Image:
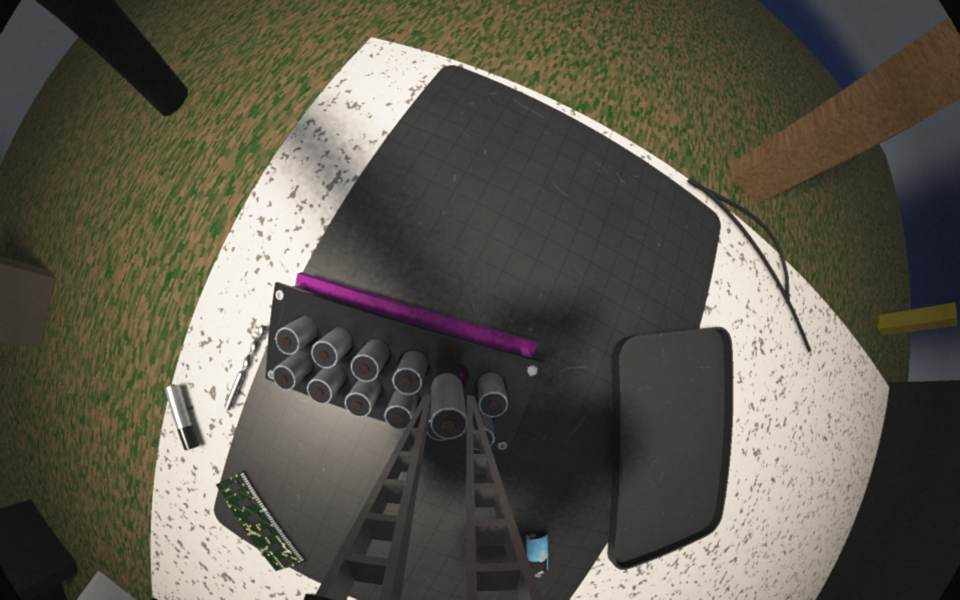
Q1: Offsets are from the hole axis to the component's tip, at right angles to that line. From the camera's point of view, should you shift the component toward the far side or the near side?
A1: The far side
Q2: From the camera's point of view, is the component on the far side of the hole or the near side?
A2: The near side
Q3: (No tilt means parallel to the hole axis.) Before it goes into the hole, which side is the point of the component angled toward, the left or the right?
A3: It's angled toward the left.
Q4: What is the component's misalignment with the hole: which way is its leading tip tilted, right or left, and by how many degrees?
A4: Left, 5 degrees
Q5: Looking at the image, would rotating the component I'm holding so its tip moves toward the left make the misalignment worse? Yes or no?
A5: Yes
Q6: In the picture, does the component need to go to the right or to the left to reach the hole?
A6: It needs to go to the right.
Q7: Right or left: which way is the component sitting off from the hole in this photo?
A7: left
